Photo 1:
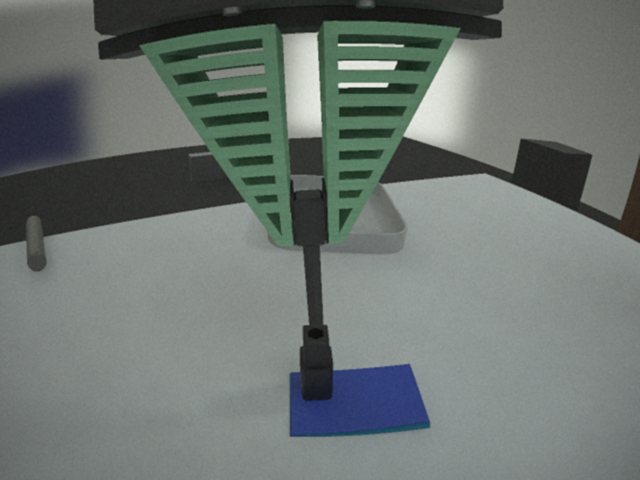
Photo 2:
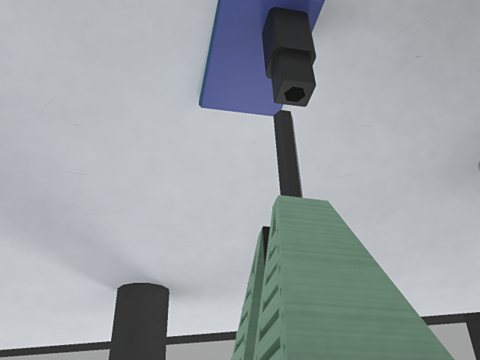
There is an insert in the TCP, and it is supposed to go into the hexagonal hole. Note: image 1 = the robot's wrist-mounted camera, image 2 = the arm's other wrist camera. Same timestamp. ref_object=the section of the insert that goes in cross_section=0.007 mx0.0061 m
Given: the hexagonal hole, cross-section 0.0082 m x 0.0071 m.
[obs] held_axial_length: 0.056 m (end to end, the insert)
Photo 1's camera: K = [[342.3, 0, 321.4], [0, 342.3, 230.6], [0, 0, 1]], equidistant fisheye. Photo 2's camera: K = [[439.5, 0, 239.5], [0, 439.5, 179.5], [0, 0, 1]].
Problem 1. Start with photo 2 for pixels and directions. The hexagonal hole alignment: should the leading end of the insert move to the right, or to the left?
Right
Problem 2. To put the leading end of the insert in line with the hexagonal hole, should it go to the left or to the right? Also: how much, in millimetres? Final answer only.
Right, 5.1 mm
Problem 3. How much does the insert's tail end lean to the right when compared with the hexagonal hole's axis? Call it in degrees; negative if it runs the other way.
0
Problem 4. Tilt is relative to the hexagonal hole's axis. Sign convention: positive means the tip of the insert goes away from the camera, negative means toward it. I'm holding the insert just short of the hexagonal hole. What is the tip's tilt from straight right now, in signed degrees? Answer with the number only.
3
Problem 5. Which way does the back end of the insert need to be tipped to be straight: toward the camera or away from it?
The back end needs to be tipped away from the camera.
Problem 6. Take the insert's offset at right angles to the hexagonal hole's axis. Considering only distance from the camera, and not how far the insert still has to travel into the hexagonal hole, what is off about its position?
It is too close to the camera
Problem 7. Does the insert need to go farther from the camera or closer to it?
Farther from the camera, by 2.0 mm.
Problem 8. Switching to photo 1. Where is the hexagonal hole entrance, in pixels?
[315, 333]
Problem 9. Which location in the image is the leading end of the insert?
[316, 322]
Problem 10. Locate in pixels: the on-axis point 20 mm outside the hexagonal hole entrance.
[315, 298]
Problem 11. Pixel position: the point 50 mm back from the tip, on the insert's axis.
[309, 211]
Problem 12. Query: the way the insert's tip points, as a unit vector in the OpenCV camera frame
[0.04, 0.89, 0.46]
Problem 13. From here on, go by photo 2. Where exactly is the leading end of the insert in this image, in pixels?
[283, 116]
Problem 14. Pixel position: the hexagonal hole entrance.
[294, 94]
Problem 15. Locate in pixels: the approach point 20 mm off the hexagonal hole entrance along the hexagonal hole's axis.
[300, 136]
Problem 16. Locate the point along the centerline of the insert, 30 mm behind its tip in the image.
[290, 186]
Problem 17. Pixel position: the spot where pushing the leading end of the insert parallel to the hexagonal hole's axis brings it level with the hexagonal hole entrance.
[280, 92]
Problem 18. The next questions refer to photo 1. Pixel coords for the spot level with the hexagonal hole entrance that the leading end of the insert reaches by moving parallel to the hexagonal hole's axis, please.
[316, 341]
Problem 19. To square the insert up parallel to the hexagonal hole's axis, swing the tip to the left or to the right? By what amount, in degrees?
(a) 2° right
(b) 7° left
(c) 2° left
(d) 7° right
c
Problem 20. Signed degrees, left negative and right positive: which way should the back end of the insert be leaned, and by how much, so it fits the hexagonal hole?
+2°
